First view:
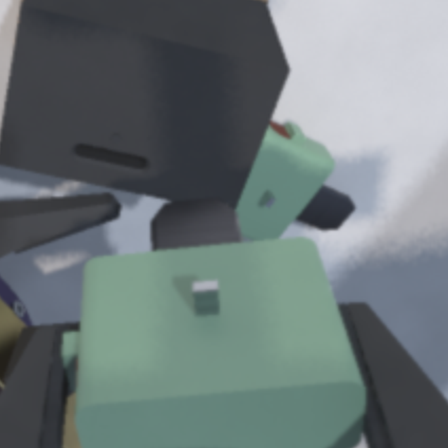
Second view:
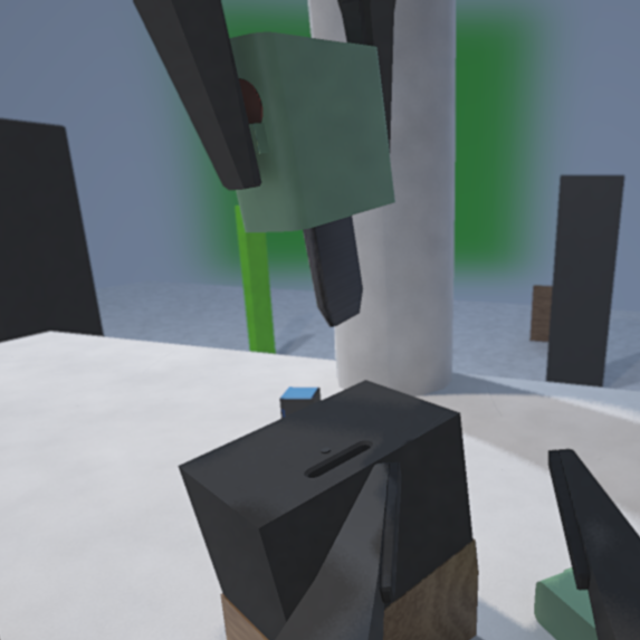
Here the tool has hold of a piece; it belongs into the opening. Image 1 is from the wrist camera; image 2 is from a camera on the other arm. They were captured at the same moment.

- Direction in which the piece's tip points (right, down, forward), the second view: [0.10, 0.91, 0.41]
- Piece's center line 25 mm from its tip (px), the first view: (203,295)
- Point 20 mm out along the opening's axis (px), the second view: (321,370)
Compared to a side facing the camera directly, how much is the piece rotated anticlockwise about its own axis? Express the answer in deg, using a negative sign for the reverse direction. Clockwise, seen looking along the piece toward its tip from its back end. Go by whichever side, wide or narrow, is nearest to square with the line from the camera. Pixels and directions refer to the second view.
-36
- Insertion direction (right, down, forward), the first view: [0.00, -0.60, 0.80]
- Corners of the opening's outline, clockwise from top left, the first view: (76,144), (148,160), (144,172), (73,157)
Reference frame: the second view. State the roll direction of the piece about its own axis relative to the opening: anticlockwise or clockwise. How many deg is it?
20 degrees anticlockwise
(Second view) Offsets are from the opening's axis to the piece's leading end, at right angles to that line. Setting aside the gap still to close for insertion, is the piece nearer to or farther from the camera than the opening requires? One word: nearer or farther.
farther
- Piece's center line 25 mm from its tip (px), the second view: (324,197)
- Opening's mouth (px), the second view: (339,458)
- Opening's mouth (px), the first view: (110,158)
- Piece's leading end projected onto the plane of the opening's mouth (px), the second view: (363,421)
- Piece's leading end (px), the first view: (191,204)
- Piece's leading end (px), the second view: (344,319)
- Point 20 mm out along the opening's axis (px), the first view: (107,213)
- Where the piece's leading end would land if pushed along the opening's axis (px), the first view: (185,135)
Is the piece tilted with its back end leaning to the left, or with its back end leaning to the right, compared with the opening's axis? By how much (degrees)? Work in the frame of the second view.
1 degree right
